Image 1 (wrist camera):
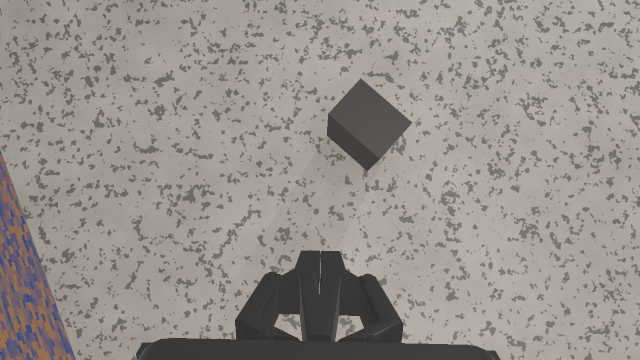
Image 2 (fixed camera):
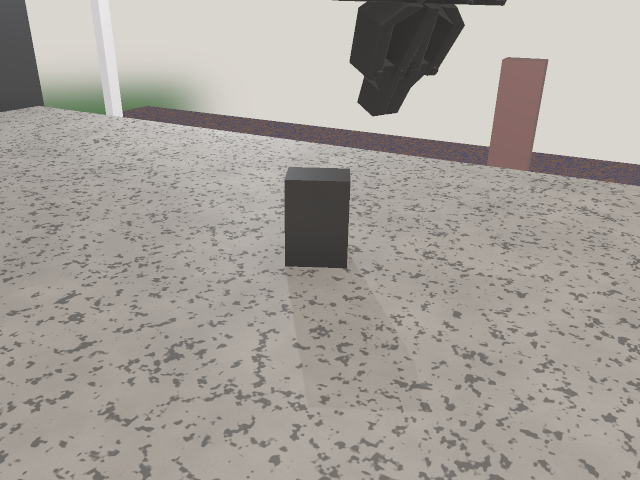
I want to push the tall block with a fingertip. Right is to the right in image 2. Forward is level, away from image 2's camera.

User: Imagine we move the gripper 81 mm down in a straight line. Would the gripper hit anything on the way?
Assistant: No
